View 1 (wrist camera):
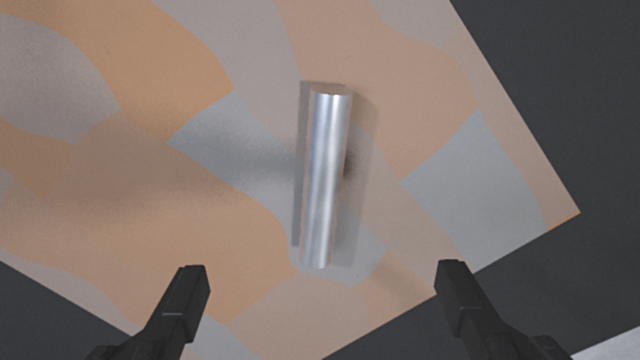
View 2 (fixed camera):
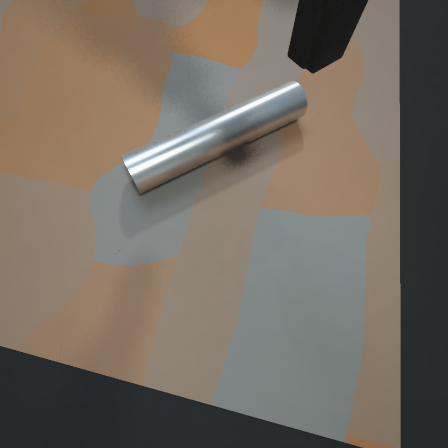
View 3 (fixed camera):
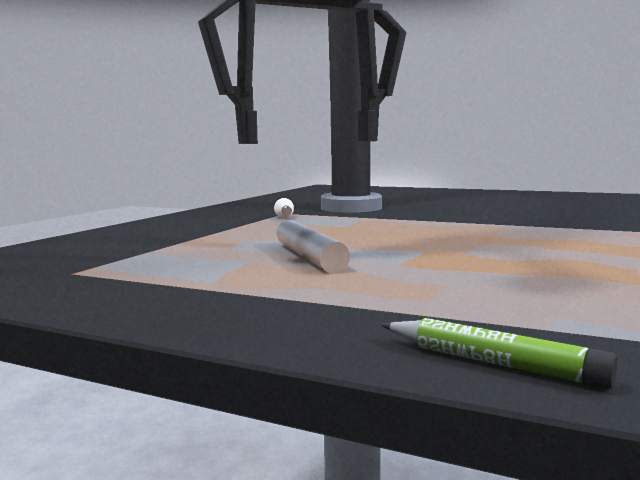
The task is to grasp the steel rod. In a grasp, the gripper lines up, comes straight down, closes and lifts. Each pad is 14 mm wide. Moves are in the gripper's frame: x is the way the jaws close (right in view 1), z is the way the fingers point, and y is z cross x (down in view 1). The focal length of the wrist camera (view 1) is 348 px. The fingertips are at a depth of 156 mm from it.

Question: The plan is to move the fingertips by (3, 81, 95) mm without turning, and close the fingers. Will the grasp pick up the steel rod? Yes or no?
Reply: No

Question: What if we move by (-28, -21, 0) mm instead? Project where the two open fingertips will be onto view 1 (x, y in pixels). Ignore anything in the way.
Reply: (132, 241) and (374, 236)

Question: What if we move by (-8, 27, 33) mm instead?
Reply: (217, 272) and (396, 268)

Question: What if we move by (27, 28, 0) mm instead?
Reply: (274, 319) and (483, 314)

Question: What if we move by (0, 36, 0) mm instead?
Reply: (220, 331) and (425, 327)

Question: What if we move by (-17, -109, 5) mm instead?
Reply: (99, 9) and (424, 2)

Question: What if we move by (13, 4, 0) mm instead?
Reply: (238, 283) and (463, 278)

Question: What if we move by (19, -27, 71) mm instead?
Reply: (264, 156) and (437, 153)

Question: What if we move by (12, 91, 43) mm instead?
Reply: (265, 331) and (414, 328)
